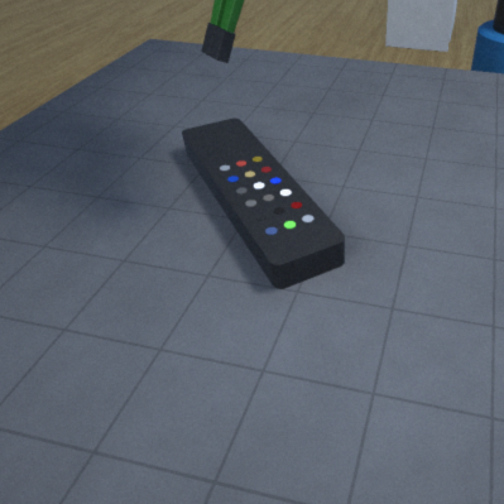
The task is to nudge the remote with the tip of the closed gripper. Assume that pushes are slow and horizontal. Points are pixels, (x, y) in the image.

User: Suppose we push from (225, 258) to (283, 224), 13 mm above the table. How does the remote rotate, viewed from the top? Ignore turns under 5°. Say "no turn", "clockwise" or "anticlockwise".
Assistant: anticlockwise
